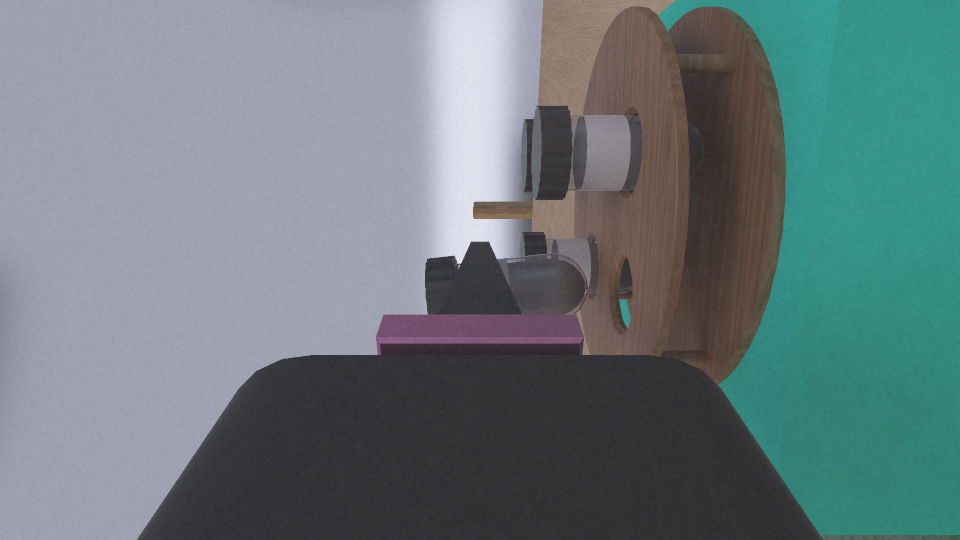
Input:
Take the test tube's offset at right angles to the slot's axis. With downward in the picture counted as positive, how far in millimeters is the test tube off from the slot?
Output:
-2.9 mm
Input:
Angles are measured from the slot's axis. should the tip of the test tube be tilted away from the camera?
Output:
yes
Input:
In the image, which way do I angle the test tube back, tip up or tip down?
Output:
Tip down
